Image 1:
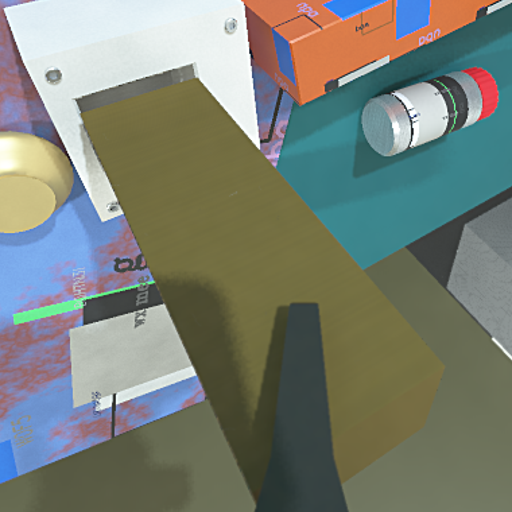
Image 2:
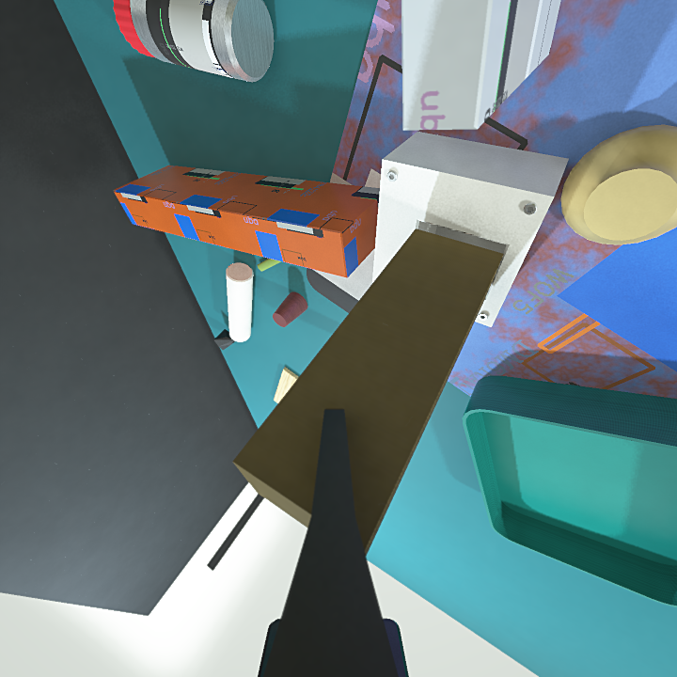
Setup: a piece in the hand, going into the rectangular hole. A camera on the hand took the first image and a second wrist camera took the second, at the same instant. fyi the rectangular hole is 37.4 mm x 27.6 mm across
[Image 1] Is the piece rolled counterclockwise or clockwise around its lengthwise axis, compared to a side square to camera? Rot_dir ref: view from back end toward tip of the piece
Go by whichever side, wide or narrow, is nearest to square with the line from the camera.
clockwise

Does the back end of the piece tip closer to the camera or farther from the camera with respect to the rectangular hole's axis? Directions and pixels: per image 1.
closer

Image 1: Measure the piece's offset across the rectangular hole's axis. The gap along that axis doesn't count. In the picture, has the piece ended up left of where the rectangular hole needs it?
Yes

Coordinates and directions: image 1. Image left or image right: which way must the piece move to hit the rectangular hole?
Image right
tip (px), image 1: [152, 130]
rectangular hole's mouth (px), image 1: [148, 118]
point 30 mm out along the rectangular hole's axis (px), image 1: [181, 170]
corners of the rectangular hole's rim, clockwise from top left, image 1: [75, 101], [193, 65], [207, 132], [105, 169]
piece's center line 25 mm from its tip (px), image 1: [179, 173]
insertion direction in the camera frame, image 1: [-0.52, -0.62, 0.59]
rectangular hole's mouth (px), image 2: [452, 260]
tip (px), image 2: [450, 266]
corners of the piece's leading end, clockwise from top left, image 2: [415, 228], [504, 253], [483, 303], [407, 277]
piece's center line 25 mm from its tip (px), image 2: [429, 301]
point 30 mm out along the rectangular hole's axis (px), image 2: [427, 299]
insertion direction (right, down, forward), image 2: [0.52, -0.65, 0.56]
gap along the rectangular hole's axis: 5.9 mm
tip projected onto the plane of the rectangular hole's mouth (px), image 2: [454, 260]
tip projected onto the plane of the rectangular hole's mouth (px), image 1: [146, 121]
